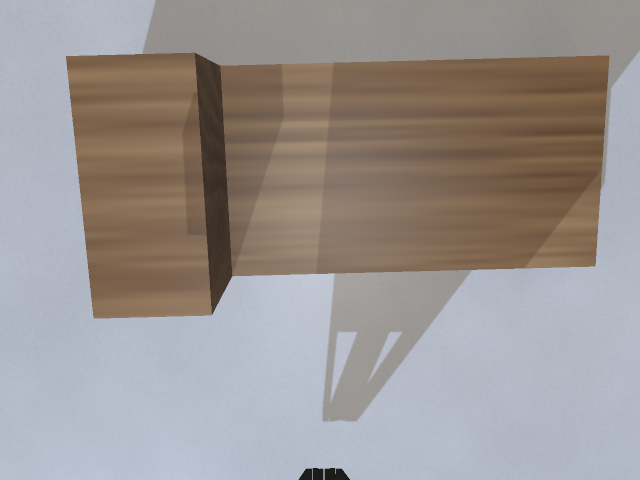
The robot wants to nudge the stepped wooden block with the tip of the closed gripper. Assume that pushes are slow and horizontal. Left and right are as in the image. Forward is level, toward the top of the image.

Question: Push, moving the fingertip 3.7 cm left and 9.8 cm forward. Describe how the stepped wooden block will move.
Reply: It slides, and turns clockwise by about 40° (seen from above).
